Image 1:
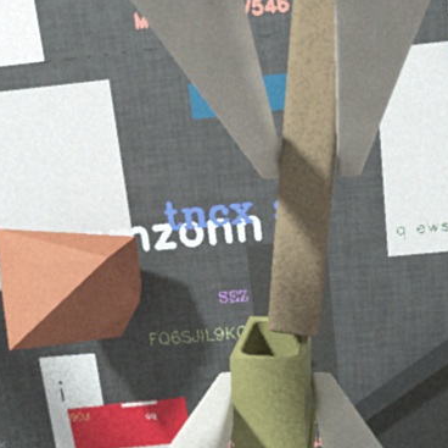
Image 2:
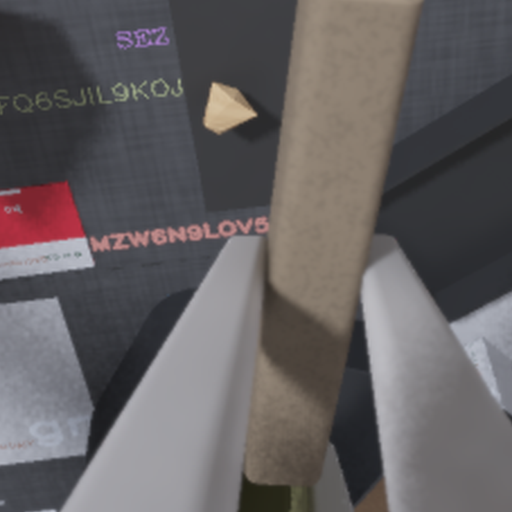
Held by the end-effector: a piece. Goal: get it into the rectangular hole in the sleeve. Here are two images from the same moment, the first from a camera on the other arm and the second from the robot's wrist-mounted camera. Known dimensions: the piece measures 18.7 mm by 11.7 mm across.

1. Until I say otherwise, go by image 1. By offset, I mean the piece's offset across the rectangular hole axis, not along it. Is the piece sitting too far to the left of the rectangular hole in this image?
No
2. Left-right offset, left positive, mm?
-5.2 mm
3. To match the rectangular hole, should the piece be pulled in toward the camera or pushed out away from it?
Pulled in
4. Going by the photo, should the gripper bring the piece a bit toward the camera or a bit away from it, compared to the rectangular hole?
A bit toward the camera, 2.3 mm.
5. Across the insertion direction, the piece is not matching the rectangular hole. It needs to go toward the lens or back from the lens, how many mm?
Toward the lens, 2.3 mm.
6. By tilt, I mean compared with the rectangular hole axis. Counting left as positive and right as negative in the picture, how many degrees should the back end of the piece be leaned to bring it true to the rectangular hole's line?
5°
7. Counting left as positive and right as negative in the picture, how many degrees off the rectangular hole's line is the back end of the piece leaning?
-5°
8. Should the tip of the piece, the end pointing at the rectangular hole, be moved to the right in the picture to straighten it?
Yes
